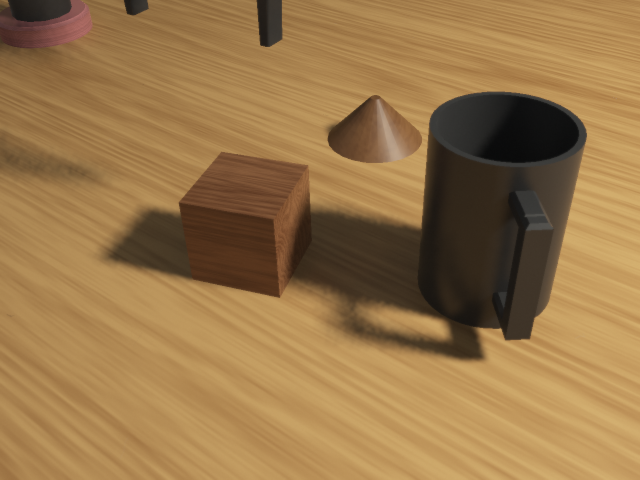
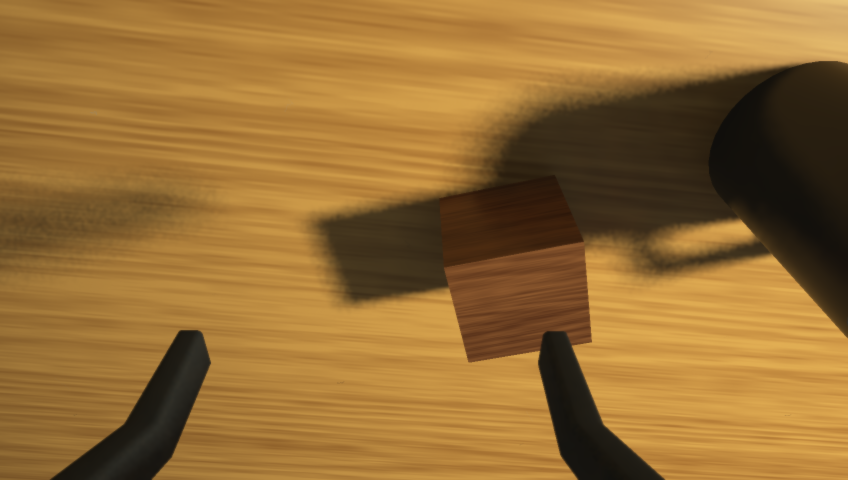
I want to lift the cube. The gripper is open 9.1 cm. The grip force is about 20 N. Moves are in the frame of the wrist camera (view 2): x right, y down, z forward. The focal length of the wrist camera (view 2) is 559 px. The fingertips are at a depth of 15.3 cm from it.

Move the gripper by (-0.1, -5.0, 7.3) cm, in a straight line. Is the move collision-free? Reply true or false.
true

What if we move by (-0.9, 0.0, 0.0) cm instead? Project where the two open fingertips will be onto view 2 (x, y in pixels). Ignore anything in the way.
(172, 348) and (506, 349)

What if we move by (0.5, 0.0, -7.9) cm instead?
(11, 466) and (703, 465)

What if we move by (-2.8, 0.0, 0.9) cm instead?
(122, 342) and (437, 343)

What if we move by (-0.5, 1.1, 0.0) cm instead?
(189, 388) and (522, 389)

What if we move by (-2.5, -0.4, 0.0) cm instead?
(115, 335) and (449, 336)

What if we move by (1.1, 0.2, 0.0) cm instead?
(248, 355) and (581, 355)

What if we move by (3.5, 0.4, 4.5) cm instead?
(357, 333) and (613, 334)

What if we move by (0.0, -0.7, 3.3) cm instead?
(246, 308) and (519, 309)
